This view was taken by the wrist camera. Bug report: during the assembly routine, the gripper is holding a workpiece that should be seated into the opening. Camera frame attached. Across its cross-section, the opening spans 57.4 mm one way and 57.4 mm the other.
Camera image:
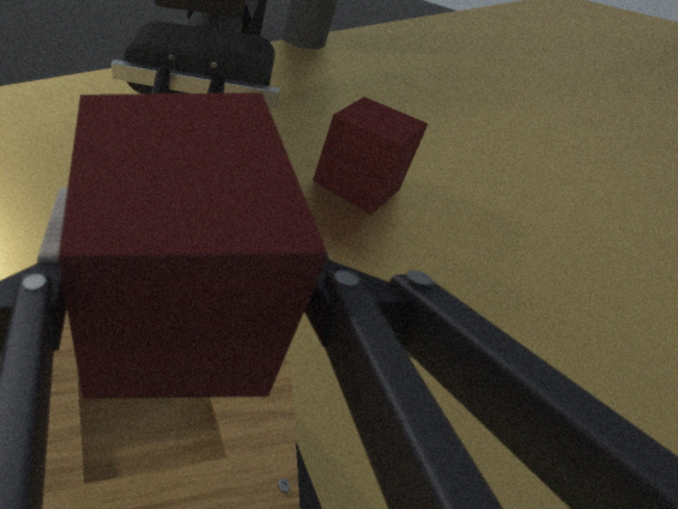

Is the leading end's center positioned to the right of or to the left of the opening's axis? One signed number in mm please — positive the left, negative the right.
-2.8

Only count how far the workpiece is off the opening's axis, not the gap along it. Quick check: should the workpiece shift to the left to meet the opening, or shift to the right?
It should shift to the left.

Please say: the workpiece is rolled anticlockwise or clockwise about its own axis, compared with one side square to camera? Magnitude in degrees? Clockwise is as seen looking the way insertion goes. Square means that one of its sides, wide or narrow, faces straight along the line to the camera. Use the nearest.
9° anticlockwise

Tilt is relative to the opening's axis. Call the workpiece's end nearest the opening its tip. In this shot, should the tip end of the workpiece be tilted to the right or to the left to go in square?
It should be tilted to the left.

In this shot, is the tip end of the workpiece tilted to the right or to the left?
It's tilted to the right.

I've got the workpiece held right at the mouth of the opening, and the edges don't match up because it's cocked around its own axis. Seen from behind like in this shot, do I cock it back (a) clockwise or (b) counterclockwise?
b

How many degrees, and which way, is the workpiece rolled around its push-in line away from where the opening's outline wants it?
9° clockwise.

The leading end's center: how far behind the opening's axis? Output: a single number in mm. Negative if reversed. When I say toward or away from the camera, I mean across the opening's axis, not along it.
-8.0

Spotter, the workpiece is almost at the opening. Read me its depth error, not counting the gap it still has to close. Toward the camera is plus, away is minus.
+8.0 mm

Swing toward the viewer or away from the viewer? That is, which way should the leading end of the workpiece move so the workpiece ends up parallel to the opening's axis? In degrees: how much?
4° toward

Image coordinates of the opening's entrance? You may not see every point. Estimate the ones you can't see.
(144, 389)

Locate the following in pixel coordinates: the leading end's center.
(168, 306)

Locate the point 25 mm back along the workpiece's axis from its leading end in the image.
(171, 263)

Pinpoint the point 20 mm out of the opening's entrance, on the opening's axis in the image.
(148, 367)

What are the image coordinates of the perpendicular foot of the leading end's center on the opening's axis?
(164, 283)

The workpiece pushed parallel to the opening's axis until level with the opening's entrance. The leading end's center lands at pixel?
(146, 411)

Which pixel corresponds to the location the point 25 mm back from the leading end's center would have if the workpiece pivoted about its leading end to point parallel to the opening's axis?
(178, 259)
